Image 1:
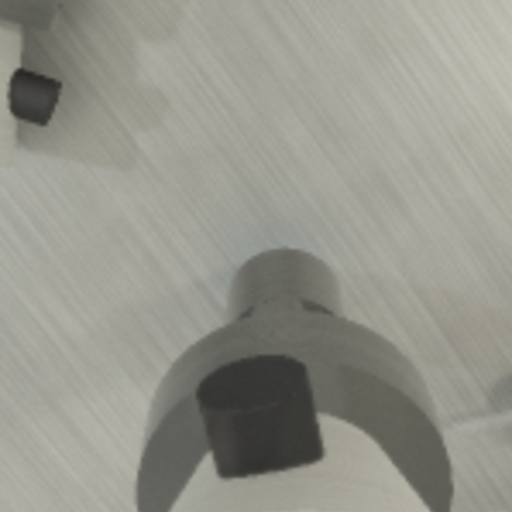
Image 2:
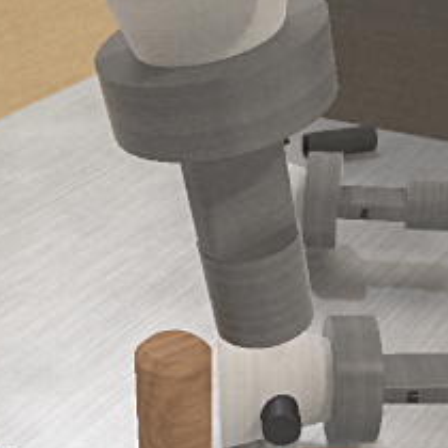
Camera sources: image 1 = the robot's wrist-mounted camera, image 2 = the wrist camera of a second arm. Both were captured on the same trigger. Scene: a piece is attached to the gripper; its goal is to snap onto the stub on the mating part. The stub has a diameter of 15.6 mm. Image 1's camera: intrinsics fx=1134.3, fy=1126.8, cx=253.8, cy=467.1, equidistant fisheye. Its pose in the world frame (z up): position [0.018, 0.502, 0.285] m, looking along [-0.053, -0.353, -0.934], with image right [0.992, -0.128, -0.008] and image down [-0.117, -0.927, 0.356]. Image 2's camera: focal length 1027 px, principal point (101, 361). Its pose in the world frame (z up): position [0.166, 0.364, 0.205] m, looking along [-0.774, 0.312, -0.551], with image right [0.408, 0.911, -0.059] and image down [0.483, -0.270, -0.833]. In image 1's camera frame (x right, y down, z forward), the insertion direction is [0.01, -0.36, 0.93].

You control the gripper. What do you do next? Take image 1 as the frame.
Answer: Swing the piece's rear end 12° toward the camera, pivoting on its leading end. Move the piece 2.0 mm left and 19.1 mm away from the camera. Then guide it straight on.
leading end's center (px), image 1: (284, 301)
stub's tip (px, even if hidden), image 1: (279, 405)
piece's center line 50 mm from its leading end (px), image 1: (292, 458)
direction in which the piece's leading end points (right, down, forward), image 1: [0.00, -0.54, 0.84]
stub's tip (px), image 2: (173, 345)
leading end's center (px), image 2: (264, 319)
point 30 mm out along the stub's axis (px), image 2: (169, 206)
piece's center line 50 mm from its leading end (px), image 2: (219, 86)
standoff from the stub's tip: 2.0 mm
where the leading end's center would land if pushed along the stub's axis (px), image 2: (264, 327)
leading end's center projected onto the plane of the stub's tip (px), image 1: (284, 298)
